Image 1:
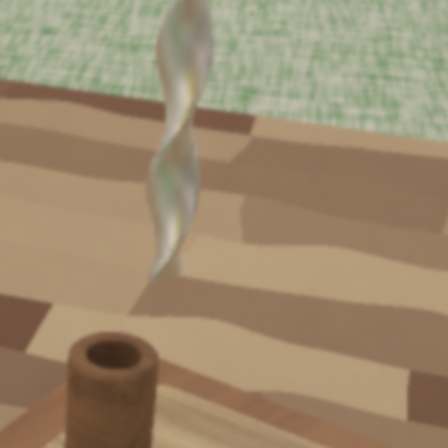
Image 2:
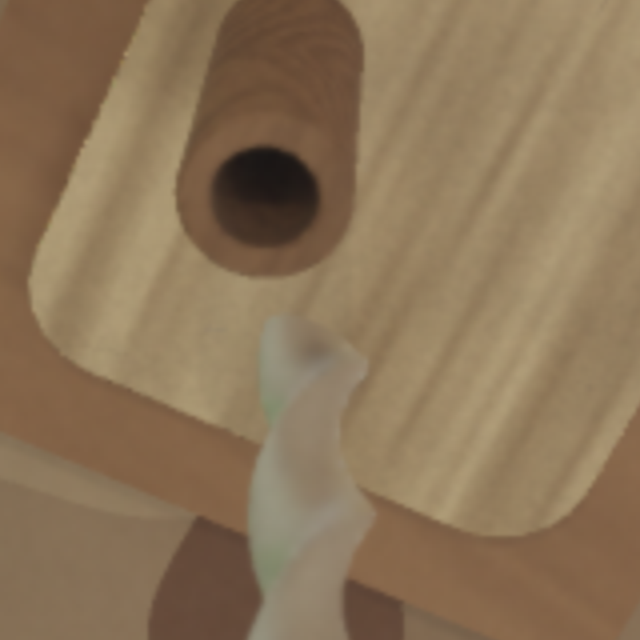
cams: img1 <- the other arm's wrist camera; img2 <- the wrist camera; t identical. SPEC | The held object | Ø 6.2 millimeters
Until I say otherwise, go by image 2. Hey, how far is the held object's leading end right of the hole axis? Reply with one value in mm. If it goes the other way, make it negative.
4

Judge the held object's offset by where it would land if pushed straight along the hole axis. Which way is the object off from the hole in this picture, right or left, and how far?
Right, 4 mm

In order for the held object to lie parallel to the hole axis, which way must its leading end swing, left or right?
Right

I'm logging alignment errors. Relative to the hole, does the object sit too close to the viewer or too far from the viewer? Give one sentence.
It sits too far from the viewer.

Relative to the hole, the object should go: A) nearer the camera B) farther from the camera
A

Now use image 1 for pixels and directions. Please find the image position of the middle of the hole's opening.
[113, 353]

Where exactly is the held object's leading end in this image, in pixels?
[164, 274]

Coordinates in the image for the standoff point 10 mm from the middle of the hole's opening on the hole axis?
[118, 278]

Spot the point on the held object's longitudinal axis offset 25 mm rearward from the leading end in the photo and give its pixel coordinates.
[183, 60]

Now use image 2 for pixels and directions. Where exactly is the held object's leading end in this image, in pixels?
[313, 345]

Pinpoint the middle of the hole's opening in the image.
[264, 199]

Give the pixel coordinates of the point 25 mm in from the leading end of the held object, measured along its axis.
[311, 595]

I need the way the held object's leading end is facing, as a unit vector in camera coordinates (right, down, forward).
[-0.01, -0.36, 0.93]

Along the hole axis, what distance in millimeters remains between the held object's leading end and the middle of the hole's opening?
9 mm

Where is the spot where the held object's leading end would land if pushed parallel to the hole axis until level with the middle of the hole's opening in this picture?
[320, 276]

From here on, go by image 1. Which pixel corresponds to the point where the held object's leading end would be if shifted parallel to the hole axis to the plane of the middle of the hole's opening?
[158, 343]
